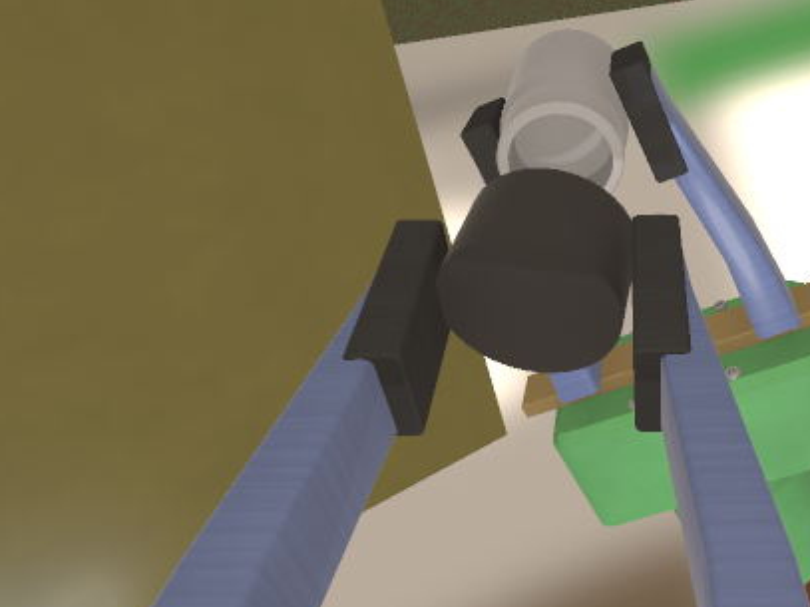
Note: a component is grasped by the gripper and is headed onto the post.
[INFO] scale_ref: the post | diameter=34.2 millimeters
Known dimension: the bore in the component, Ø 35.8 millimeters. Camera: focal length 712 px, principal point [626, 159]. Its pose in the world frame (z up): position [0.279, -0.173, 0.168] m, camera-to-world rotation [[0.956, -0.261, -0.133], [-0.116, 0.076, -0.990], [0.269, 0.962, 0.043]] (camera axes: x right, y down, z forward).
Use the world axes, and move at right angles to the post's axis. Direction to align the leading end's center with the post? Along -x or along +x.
+x
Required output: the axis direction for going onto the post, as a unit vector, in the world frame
[-0.01, -0.91, -0.42]
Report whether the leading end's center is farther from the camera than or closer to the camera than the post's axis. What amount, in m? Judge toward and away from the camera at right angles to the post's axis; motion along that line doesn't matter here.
Farther, 0.005 m
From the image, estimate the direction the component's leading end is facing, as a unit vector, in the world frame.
[0.18, -0.86, -0.48]
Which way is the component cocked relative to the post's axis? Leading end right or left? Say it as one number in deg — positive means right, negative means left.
8
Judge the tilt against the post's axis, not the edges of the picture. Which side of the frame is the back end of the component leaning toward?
Left
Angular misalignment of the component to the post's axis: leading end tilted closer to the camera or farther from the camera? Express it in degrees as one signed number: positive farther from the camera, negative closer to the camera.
-9
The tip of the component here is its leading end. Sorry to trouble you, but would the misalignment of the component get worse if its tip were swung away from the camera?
No
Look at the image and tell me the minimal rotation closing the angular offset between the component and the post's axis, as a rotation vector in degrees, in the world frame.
[-4, 5, -10]
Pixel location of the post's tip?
[560, 161]
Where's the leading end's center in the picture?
[553, 236]
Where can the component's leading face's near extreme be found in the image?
[559, 169]
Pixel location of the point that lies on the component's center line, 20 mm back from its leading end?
[531, 298]
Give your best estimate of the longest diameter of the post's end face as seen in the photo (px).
123 px
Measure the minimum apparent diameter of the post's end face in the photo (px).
107 px
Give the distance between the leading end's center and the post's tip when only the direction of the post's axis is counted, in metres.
0.028 m
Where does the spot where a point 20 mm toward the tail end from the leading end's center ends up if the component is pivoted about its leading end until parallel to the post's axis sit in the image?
[546, 290]
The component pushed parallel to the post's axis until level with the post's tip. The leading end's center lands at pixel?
[560, 176]
